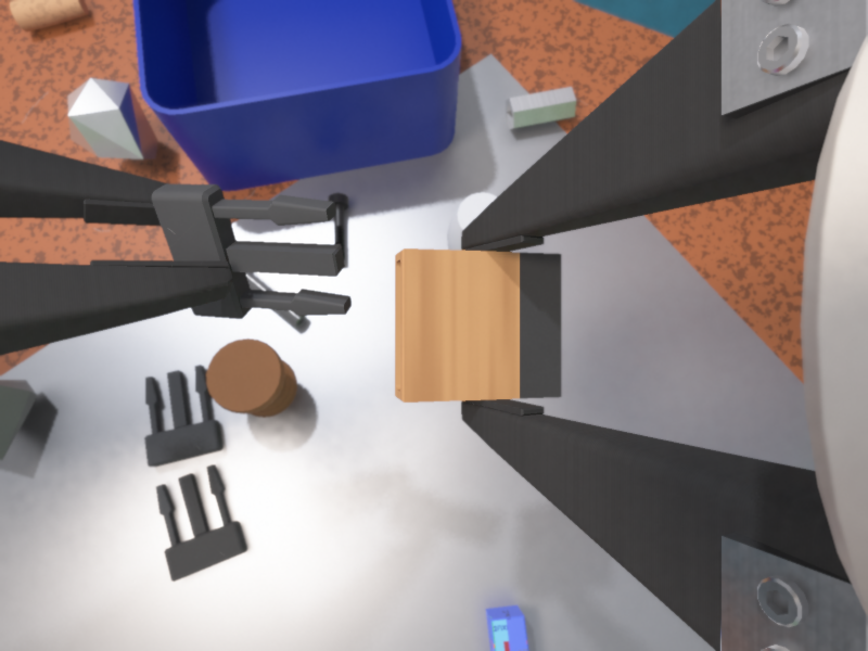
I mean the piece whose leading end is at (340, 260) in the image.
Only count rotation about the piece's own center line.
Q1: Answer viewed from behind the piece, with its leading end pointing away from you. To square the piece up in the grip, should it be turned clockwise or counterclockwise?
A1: Clockwise
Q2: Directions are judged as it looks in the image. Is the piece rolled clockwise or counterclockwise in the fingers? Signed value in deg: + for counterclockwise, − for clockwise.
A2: -30
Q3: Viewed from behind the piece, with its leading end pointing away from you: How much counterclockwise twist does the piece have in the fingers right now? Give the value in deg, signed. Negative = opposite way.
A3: +30
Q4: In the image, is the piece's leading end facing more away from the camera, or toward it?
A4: Toward
